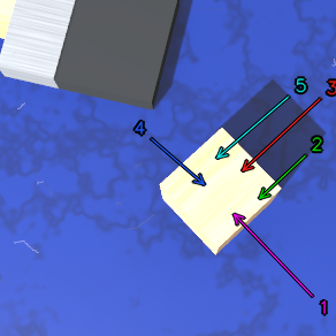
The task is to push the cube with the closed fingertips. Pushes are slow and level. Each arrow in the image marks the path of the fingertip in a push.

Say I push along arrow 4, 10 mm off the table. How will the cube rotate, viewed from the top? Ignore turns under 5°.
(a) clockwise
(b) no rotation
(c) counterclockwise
b
